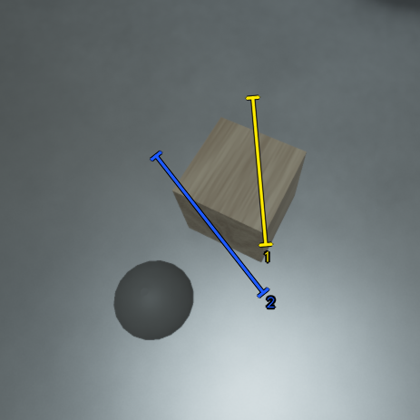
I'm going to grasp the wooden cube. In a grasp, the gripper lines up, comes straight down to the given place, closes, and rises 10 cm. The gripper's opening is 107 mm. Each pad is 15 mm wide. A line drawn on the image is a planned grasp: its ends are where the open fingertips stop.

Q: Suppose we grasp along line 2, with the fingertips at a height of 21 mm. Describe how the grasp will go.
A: It's held firmly, and lifts cleanly.
